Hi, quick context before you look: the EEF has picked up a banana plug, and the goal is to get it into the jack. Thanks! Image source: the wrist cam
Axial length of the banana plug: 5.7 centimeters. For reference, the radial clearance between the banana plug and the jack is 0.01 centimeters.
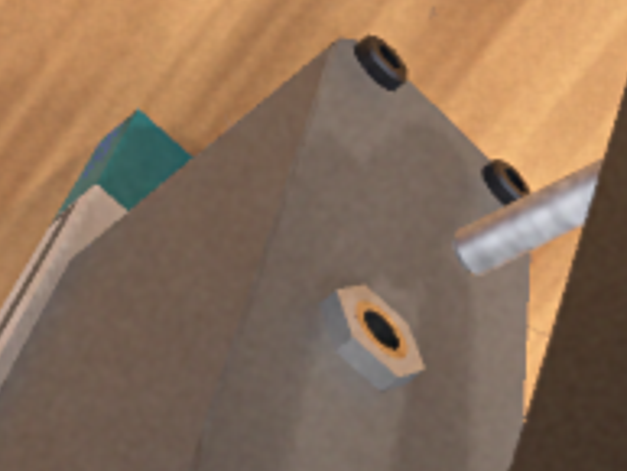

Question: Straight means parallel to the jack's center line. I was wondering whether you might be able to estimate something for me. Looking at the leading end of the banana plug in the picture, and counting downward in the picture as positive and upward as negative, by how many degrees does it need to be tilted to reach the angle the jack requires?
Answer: +12°

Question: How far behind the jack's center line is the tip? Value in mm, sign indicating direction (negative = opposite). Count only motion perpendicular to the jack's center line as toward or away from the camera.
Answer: -8.3

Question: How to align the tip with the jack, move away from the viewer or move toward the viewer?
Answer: away
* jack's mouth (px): (381, 330)
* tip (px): (463, 255)
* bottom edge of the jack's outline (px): (397, 349)

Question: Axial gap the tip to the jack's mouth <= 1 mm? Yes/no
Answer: no
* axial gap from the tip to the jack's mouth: 12.6 mm
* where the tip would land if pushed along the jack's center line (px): (342, 352)
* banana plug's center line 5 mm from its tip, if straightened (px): (511, 217)
